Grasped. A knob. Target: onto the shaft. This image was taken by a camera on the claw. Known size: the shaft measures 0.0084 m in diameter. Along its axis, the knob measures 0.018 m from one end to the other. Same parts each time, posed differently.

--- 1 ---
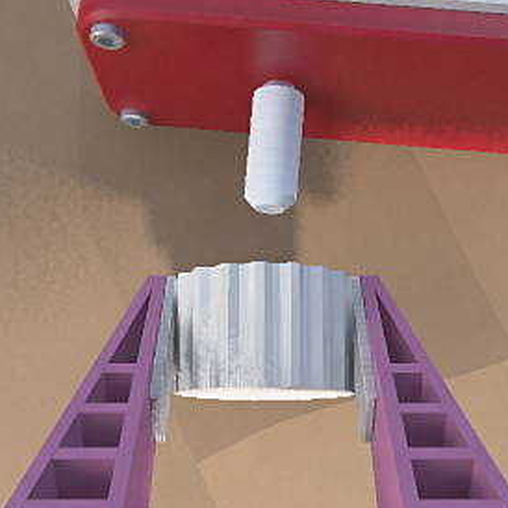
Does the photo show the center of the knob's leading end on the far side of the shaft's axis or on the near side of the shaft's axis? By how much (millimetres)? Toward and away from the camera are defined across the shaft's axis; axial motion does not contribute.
Near side, 2.2 mm
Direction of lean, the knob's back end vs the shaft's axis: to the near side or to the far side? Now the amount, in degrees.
Far side, 2°
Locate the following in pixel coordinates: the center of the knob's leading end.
(263, 280)
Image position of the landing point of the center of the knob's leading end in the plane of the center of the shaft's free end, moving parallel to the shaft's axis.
(270, 204)
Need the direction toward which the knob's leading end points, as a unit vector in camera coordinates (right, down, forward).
[0.00, -0.99, 0.17]

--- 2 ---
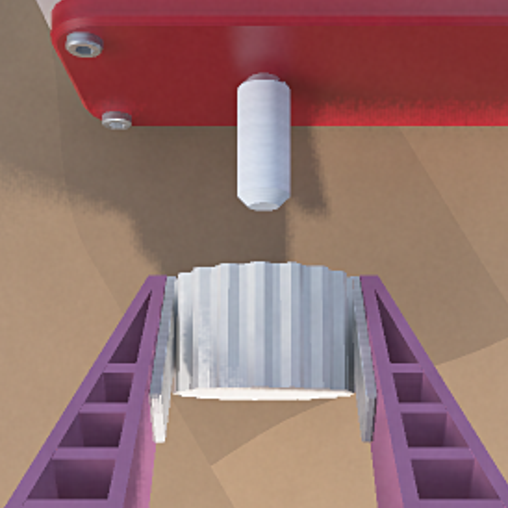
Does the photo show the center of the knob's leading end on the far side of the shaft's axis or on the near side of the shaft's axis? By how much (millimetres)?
0.0 mm
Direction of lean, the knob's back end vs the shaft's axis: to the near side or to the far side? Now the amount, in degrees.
0°
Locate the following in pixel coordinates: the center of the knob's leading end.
(263, 280)
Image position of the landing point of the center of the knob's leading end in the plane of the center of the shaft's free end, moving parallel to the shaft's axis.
(263, 206)
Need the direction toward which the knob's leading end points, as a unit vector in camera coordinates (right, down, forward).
[0.00, -0.99, 0.17]
